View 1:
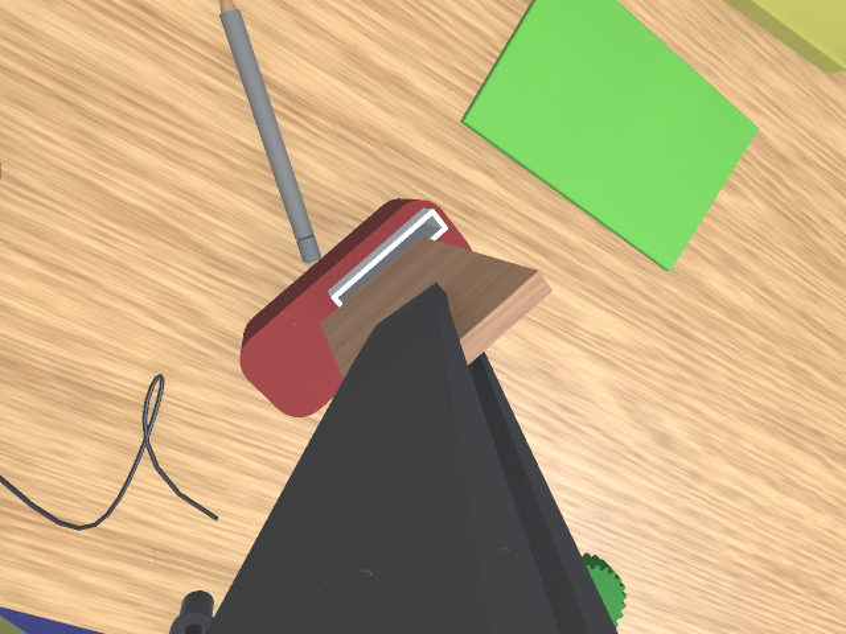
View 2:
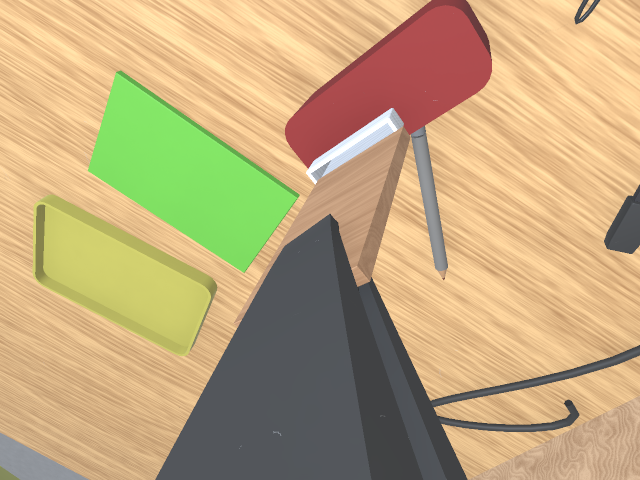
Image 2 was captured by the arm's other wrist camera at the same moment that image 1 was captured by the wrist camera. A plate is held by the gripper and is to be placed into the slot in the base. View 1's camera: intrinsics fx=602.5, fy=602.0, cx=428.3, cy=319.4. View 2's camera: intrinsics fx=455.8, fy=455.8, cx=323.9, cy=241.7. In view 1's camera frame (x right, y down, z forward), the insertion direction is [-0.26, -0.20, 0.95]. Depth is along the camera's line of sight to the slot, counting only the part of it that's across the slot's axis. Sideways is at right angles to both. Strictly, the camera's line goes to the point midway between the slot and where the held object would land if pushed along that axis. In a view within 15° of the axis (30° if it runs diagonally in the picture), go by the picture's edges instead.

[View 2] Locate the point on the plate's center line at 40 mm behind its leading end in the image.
(341, 204)

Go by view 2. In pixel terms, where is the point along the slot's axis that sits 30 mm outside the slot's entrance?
(335, 183)

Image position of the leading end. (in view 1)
(376, 285)

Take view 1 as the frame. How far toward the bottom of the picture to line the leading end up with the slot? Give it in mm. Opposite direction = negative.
-5.9

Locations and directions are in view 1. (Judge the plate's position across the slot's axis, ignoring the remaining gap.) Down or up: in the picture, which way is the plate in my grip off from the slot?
down

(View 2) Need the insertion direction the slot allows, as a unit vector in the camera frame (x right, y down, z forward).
[0.26, -0.56, 0.79]

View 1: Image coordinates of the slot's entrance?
(390, 262)

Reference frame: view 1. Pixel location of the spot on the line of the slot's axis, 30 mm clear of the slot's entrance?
(408, 272)

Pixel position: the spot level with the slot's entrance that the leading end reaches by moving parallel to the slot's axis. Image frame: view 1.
(368, 278)

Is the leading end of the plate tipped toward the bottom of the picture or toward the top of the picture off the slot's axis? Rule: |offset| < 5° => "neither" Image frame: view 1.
neither

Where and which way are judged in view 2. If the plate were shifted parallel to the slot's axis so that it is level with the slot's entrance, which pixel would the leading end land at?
(368, 144)

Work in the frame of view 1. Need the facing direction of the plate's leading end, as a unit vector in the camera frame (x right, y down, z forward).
[-0.26, -0.20, 0.95]

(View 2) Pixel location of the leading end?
(362, 159)

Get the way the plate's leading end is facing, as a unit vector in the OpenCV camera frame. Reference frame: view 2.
[0.26, -0.56, 0.79]

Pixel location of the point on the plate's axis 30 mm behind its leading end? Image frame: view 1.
(393, 300)

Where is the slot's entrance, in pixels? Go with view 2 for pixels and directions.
(350, 154)

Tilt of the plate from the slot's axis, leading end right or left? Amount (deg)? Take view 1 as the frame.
0°

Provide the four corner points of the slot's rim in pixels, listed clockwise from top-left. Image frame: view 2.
(310, 173), (387, 122), (395, 133), (318, 182)
